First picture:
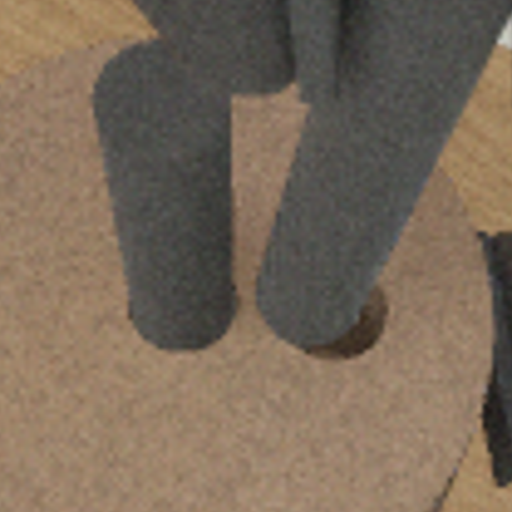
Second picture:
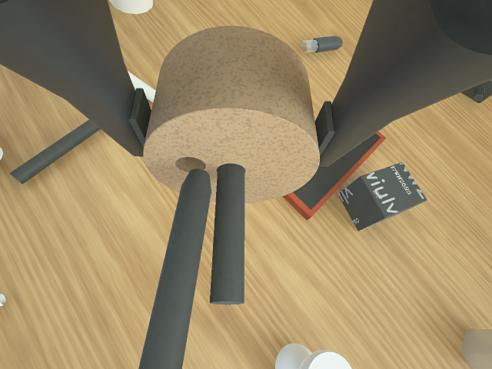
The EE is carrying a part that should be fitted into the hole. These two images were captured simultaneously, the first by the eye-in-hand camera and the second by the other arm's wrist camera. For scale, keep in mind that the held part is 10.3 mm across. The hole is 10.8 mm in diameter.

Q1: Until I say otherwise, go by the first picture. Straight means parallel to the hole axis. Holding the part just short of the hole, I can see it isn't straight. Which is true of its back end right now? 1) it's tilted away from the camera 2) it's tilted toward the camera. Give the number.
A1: 2

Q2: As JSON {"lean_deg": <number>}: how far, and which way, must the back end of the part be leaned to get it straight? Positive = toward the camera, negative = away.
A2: {"lean_deg": -2}

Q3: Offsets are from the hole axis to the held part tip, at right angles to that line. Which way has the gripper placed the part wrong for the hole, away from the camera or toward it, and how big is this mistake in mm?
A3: Toward the camera, 2.1 mm.

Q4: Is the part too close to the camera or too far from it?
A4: Too close

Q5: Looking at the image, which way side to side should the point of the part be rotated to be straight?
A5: Right

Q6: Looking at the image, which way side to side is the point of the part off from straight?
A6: Left

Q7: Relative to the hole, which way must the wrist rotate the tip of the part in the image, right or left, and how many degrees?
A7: Right, 5 degrees

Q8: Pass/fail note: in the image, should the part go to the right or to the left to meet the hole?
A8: To the right

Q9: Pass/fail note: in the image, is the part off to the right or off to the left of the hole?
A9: Off to the left
